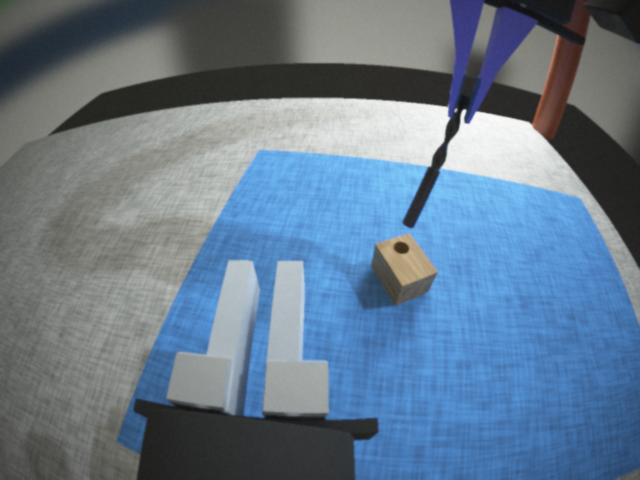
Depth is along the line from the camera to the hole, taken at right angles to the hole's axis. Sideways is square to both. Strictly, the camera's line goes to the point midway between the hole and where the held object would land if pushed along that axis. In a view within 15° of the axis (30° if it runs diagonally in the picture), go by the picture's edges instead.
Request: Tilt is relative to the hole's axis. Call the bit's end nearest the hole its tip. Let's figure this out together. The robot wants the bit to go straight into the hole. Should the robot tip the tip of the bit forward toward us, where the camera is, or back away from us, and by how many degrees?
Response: Back away from us, 28 degrees.

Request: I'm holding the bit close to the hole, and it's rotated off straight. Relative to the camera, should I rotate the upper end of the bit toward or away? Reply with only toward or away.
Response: toward

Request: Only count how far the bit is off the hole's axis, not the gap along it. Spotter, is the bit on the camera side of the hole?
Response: No

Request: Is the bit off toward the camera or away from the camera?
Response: away from the camera

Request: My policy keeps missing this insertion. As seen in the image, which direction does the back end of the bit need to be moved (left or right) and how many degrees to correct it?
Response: Left, 11 degrees

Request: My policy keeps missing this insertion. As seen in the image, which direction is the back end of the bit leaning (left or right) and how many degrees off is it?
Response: Right, 11 degrees

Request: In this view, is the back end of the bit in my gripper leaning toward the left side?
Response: No
